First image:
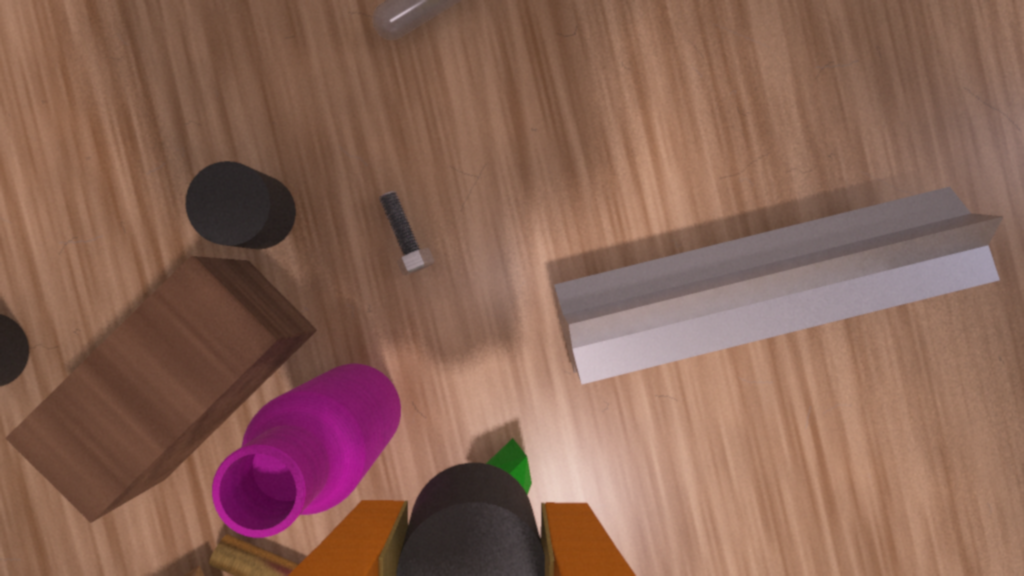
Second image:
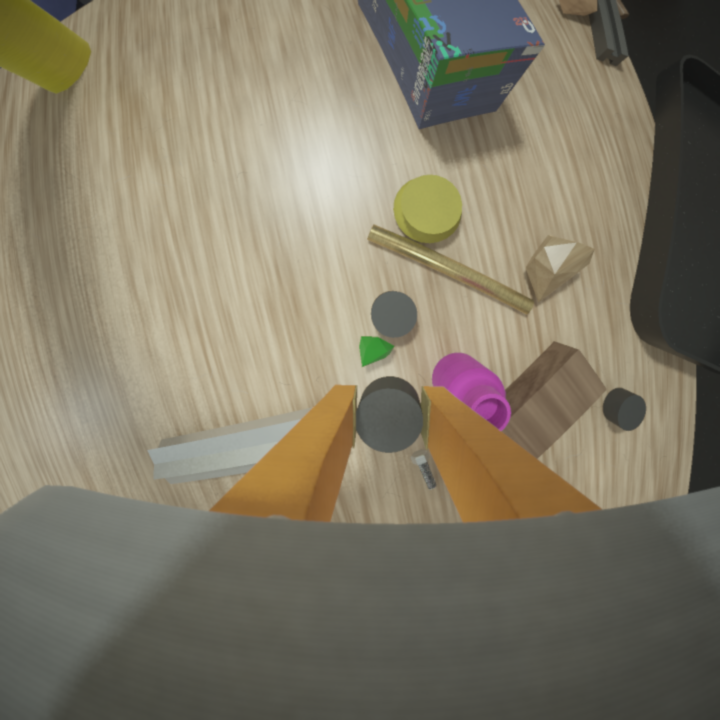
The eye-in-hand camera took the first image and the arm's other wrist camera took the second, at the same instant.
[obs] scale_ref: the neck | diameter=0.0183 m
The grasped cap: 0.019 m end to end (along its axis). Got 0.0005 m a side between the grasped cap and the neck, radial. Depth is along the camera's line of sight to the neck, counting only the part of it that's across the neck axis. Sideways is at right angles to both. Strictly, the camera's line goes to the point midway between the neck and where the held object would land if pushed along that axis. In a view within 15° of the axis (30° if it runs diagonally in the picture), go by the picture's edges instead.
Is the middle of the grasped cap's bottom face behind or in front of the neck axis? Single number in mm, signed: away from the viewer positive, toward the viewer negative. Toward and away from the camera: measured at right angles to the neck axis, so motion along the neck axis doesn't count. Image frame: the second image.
-26
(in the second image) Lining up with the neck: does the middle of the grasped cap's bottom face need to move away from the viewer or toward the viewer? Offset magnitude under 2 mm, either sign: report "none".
away
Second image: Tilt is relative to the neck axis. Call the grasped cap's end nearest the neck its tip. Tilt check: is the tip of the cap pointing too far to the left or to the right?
right
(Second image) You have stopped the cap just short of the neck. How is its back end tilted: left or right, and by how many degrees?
Left, 3°
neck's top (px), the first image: (257, 491)
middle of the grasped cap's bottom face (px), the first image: (472, 523)
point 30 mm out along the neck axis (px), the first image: (161, 573)
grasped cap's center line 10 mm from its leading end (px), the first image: (472, 548)
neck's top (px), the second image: (490, 415)
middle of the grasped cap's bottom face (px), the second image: (389, 405)
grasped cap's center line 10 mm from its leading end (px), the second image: (389, 413)
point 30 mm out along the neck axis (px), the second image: (514, 442)
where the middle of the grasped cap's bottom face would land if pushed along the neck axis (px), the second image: (389, 403)
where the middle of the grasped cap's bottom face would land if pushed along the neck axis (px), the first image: (473, 518)
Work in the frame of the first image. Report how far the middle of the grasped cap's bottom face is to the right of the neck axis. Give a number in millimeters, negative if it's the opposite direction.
+42
